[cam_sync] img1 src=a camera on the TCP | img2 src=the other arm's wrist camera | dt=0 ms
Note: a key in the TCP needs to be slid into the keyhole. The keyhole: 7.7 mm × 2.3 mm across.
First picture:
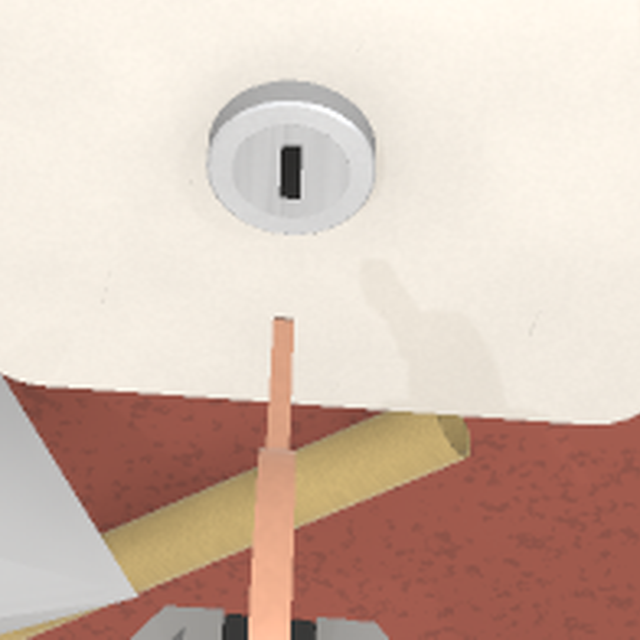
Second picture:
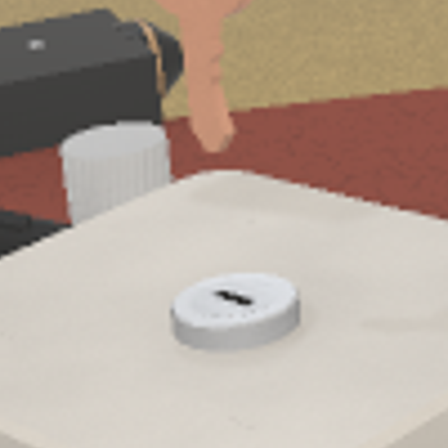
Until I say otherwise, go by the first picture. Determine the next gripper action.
It's lined up and straight, so push it straight in.
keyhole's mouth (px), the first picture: (290,171)
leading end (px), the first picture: (283,325)
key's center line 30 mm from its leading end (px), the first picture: (270,604)
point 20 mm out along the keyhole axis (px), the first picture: (284,302)
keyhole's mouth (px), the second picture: (234,298)
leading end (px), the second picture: (216,149)
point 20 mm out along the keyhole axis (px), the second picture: (218,170)
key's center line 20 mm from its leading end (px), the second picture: (201,14)
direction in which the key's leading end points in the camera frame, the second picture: [0.02, 0.89, 0.46]
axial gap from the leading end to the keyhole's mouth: 23 mm
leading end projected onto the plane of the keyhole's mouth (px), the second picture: (234,298)
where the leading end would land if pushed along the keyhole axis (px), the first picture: (290,171)
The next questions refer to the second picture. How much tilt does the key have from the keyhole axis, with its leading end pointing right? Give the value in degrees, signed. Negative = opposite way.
0
